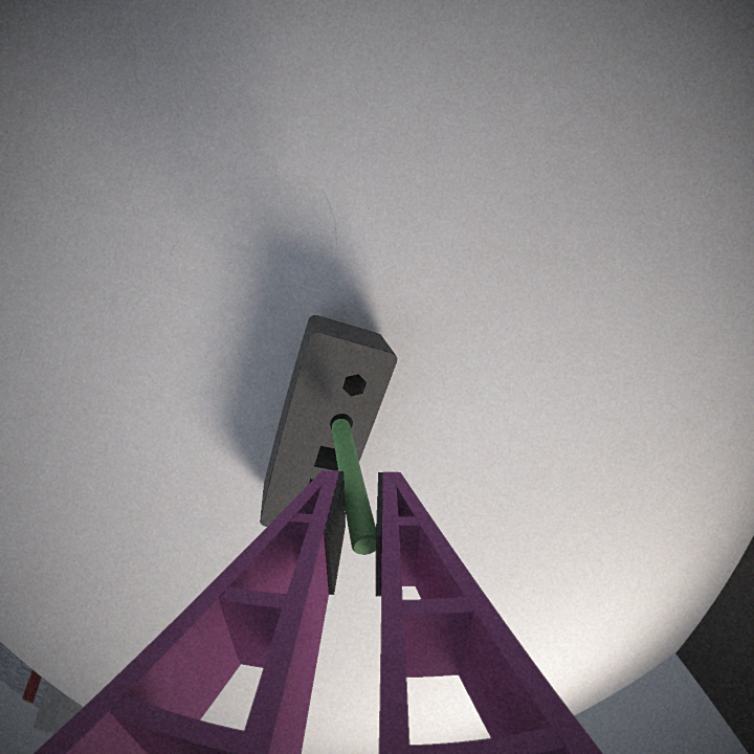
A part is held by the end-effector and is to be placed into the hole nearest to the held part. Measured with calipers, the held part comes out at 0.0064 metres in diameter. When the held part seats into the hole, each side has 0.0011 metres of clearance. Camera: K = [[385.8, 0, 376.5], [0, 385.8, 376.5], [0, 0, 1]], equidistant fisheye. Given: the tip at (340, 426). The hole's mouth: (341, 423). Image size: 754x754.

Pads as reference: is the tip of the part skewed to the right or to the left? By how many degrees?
11° left
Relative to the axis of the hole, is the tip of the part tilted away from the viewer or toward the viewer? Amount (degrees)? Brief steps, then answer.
If it were straight, the part would be seen about 29° from end-on
It's seen about 27° from end-on
Its back end leans 29 - 27 = 2° toward the viewer, so its tip points away from the viewer
So: 2° away
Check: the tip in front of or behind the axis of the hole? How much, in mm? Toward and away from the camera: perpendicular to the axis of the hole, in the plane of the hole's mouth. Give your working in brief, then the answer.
Tip at (340, 426), hole at (341, 423)
Gap along the axis ≈ 8.1 mm
Pushed straight in, it lands at (338, 416)
Its miss has a component of 8.1 px toward the viewer
Scale that way ≈ 2.36 px/mm
Offset = 8.1 / 2.36 = 3.4 mm
So: 3.4 mm in front
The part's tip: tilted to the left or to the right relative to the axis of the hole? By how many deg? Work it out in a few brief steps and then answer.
Tip at (340, 426)
50 mm back along its center line: (359, 518)
If it were straight, that would be at (360, 521)
The difference has a component of 0.3 px to the left
At about 4.11 px/mm, that's 0.3 / 4.11 = 0.1 mm
Its back end leans asin(0.1 / 50) = 0° that way
So: 0°
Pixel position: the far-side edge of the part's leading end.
(342, 432)
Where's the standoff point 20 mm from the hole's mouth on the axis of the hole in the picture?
(347, 451)
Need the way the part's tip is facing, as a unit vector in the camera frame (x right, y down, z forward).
[-0.17, -0.33, 0.93]
